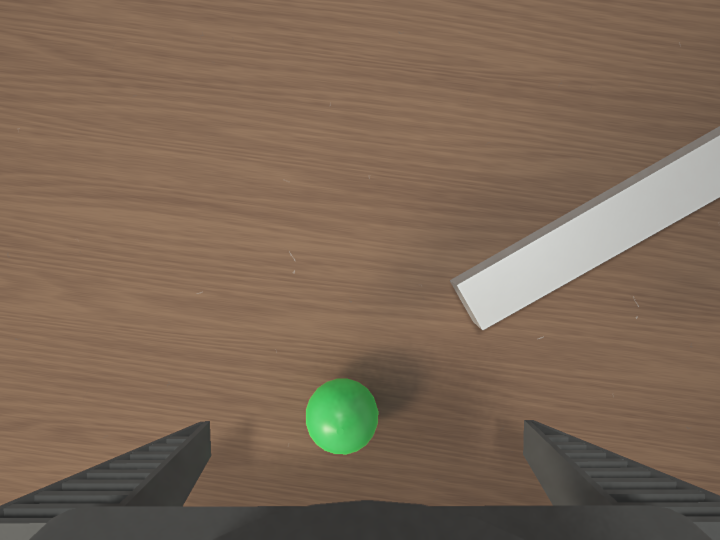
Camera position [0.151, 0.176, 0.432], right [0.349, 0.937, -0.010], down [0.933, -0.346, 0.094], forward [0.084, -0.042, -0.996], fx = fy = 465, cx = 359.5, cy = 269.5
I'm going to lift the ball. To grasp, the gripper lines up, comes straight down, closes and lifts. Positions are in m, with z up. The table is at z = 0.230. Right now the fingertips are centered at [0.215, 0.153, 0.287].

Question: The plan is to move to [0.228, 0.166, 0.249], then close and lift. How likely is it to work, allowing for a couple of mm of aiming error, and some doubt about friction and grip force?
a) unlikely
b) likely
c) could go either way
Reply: c
